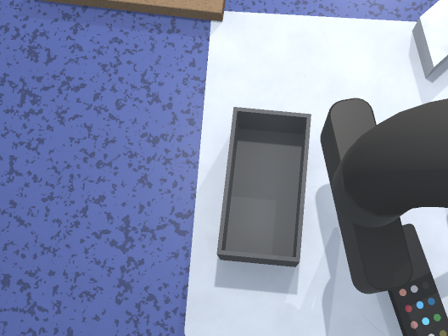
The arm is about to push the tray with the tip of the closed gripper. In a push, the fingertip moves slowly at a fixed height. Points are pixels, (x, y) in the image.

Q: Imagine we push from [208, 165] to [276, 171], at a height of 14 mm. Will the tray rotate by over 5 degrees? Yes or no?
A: Yes
